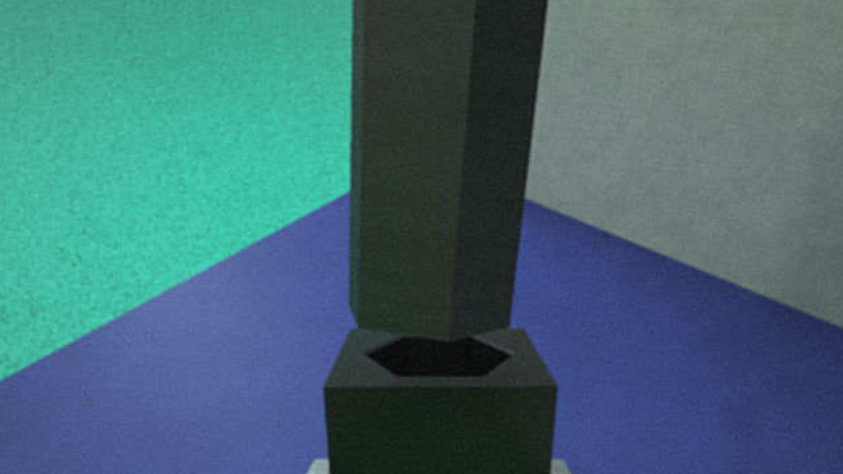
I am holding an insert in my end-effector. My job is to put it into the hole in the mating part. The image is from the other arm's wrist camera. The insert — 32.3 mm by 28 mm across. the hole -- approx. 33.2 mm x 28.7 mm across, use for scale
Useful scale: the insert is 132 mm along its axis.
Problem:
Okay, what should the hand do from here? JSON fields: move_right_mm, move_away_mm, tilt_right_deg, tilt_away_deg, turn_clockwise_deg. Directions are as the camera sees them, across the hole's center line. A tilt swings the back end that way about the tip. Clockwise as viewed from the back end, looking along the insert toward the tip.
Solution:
{"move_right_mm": 2.7, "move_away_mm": 14.9, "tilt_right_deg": -4, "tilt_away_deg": 0, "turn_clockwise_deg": -17}
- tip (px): [426, 315]
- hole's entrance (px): [439, 352]
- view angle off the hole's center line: 71°
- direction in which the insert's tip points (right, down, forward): [-0.07, 0.93, 0.35]
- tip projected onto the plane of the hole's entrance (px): [426, 376]
